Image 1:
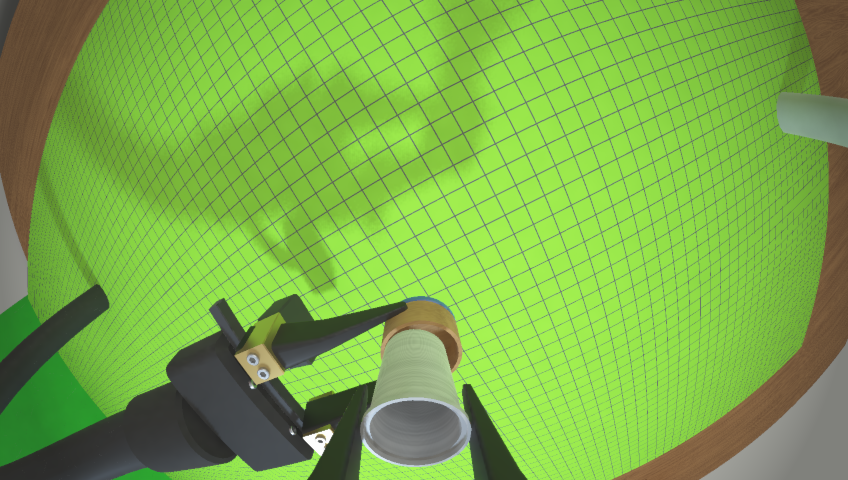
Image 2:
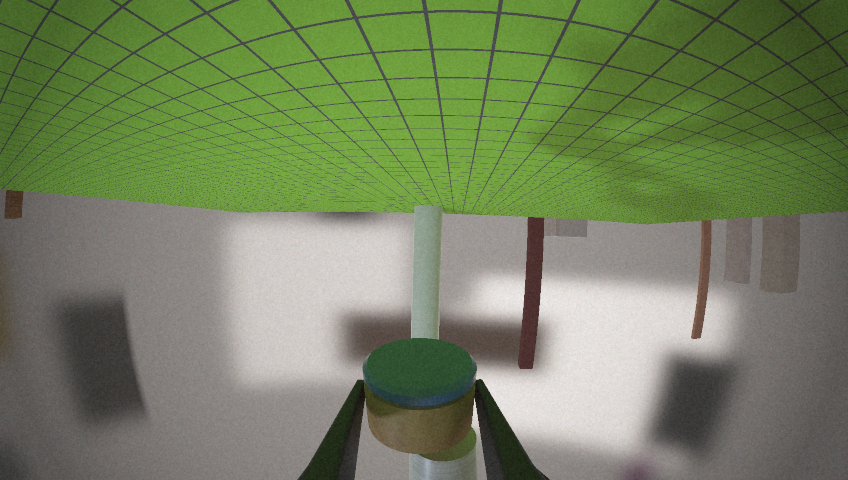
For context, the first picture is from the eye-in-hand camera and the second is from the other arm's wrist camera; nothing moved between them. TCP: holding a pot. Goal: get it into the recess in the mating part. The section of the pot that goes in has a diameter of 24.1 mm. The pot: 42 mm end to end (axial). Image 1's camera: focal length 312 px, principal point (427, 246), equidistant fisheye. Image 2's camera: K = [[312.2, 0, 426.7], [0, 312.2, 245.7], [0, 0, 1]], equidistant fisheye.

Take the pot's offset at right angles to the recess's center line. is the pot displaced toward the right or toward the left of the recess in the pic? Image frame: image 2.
toward the right
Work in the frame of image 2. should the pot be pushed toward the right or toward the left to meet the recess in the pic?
toward the left
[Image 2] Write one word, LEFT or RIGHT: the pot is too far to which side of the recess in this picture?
RIGHT
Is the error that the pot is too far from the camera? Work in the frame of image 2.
Yes
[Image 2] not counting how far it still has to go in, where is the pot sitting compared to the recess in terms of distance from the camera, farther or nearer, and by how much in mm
farther, 1 mm
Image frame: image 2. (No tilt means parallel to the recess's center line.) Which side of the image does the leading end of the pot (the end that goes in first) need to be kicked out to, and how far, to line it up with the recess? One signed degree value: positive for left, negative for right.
-3°
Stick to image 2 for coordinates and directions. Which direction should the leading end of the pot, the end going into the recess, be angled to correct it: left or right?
right
